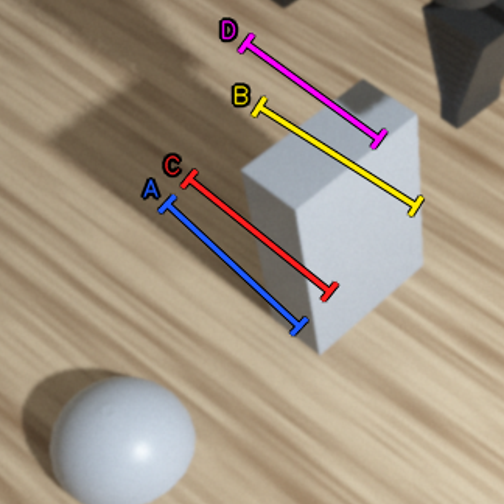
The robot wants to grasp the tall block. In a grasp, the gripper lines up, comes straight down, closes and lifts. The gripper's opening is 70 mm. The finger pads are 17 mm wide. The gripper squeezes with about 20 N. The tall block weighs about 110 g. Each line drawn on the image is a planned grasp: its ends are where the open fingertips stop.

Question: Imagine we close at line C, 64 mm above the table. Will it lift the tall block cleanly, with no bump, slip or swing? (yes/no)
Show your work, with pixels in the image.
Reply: Open fingertips: (189, 178) and (329, 291)
Way in: clear.
The fingers overlap it by 20 mm from their tips.
Width at the pads: 24 mm
Once gripped, the pads press on it head-on.
Weight: about 110 g
Center of mass: (340, 222), 28 mm horizontally from the middle of where it's gripped
The pads can hold that.
Answer: yes
